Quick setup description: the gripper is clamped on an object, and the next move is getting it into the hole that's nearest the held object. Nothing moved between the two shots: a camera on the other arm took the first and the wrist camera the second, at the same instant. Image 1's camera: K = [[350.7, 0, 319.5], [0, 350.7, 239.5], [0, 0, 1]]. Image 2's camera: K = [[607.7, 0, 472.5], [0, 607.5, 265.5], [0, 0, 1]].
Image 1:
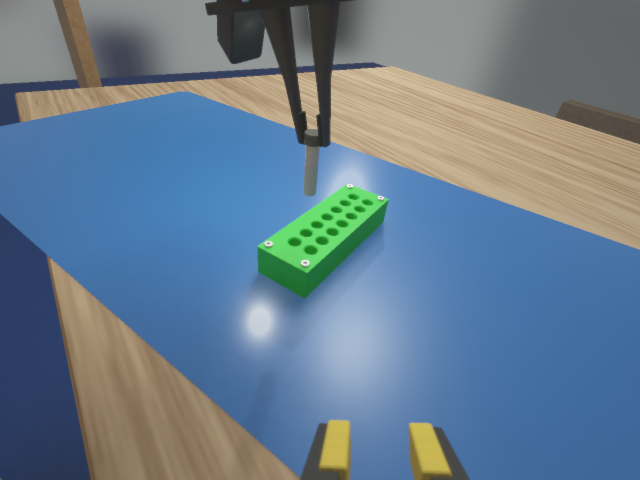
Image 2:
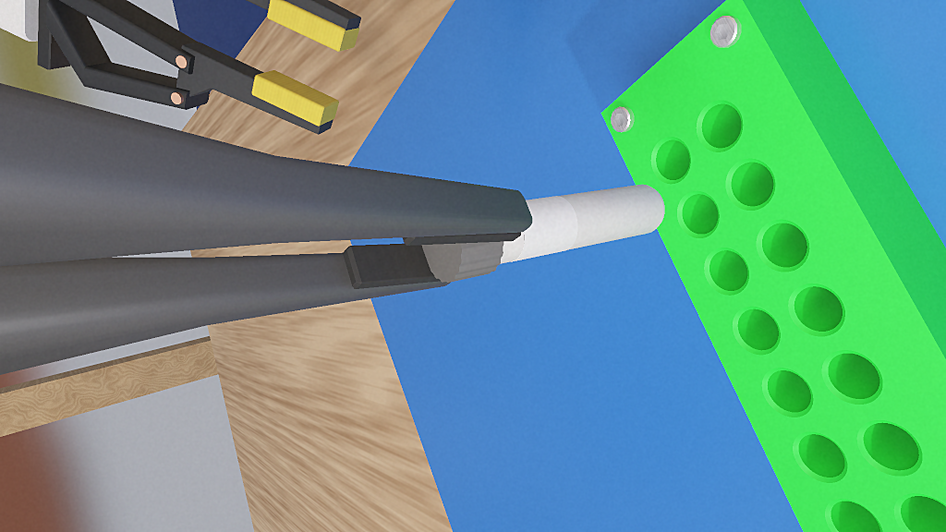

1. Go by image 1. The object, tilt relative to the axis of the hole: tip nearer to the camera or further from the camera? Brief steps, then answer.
Tip at [309, 193]
30 mm back along its center line: [312, 152]
If it were straight, that would be at [312, 152]
The difference has a component of 0.8 px nearer to the camera
At about 0.64 px/mm, that's 0.8 / 0.64 = 1.2 mm
Its back end leans asin(1.2 / 30) = 2° that way, so its tip points further from the camera
=> further
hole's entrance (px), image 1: [306, 232]
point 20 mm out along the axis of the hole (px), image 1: [308, 210]
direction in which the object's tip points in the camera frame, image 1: [-0.07, 0.77, 0.63]
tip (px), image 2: [646, 208]
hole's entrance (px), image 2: [749, 184]
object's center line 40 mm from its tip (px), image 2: [460, 240]
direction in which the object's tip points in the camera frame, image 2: [0.82, -0.17, 0.54]
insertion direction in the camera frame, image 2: [0.80, -0.20, 0.56]
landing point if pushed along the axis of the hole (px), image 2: [749, 185]
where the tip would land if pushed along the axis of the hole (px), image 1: [306, 232]
